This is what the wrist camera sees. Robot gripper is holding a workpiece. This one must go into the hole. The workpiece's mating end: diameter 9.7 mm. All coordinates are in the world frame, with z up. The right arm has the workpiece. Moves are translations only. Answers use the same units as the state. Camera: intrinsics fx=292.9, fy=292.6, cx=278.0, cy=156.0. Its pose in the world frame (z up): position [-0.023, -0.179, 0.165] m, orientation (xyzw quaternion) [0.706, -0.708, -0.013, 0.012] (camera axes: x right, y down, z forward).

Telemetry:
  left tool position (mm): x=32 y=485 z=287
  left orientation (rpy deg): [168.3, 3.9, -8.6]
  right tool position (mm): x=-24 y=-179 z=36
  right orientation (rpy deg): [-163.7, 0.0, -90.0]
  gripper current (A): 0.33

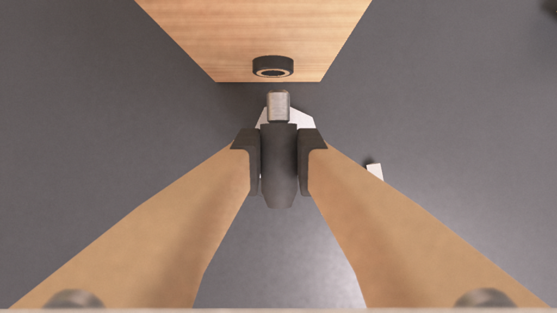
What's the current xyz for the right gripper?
x=-24 y=-179 z=36

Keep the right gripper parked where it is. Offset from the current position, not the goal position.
x=0 y=0 z=0
